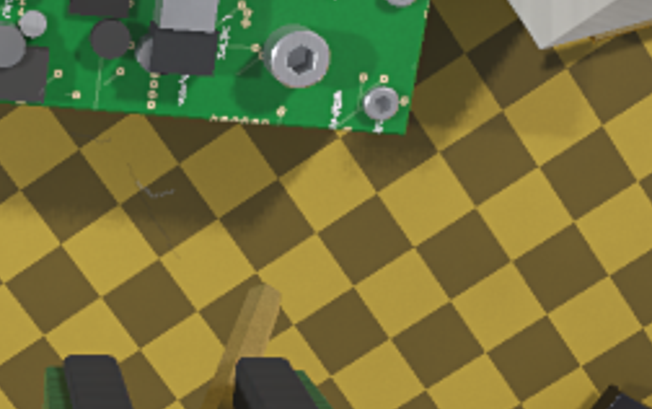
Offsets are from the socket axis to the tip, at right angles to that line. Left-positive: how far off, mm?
18.5 mm
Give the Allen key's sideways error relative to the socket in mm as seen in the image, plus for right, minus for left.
-18.5 mm
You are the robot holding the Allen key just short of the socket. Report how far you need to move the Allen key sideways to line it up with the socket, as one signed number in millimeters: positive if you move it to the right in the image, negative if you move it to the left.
+18.5 mm
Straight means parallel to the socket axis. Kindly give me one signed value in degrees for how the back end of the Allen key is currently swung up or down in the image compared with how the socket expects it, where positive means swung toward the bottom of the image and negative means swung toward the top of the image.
-2°
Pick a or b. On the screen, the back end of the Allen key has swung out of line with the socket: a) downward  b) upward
b
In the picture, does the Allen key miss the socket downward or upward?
It misses downward in the picture.
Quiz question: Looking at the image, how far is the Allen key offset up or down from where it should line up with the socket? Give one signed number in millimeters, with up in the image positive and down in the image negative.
-18.5 mm
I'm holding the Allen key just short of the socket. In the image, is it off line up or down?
down
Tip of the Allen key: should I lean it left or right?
Left.
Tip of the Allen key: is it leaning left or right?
Right.
